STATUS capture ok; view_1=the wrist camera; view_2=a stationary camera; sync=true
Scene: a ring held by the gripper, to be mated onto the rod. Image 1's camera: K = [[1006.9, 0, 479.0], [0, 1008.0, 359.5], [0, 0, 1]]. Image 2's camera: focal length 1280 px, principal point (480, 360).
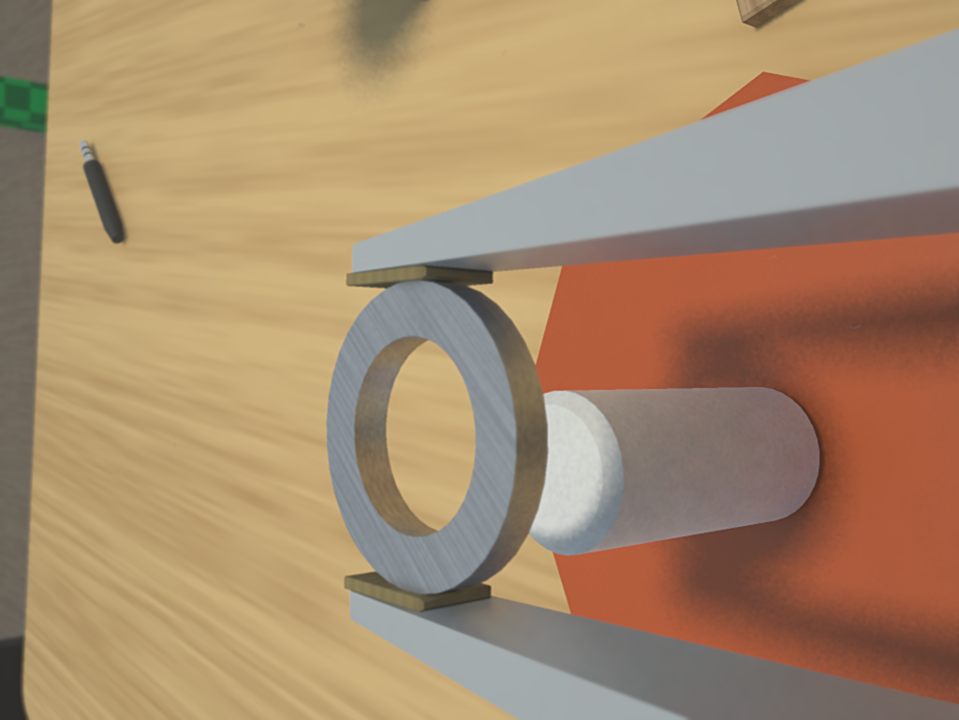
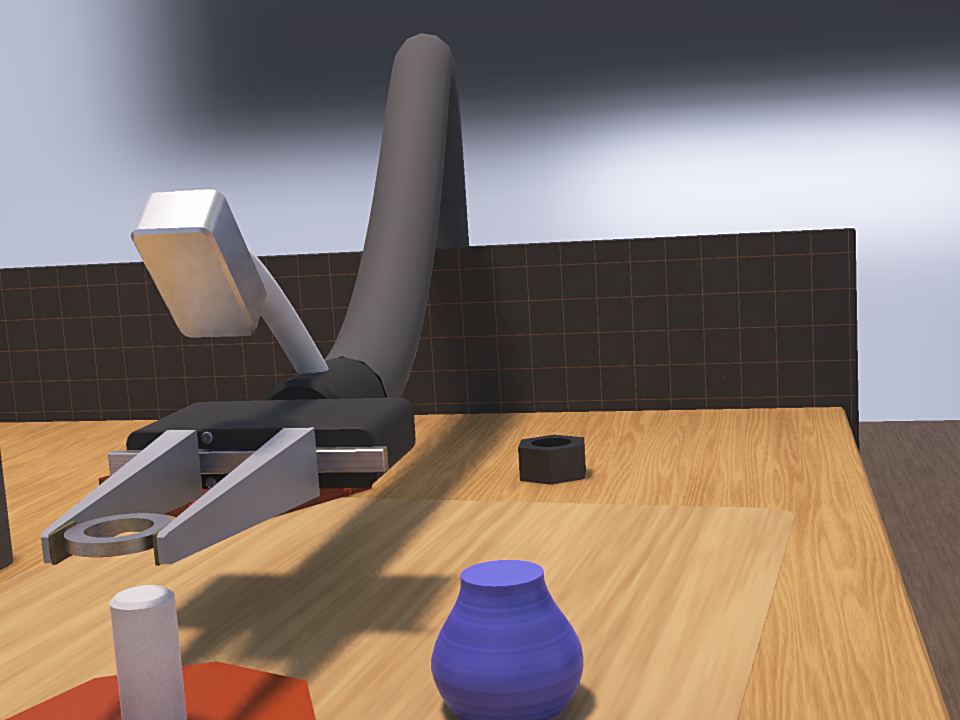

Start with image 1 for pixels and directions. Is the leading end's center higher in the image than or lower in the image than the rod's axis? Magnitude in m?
Higher, 0.006 m
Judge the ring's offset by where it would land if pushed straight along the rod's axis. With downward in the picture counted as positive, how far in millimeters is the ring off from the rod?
-6 mm
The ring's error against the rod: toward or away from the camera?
Toward
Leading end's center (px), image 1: (443, 434)
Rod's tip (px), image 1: (551, 473)
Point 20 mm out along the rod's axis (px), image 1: (427, 485)
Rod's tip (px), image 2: (141, 593)
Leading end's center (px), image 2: (120, 541)
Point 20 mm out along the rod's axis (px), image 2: (135, 535)
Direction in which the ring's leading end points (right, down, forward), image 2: [0.06, 0.99, 0.15]
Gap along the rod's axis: 0.018 m
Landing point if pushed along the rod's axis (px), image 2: (126, 593)
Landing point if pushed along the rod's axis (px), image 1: (552, 428)
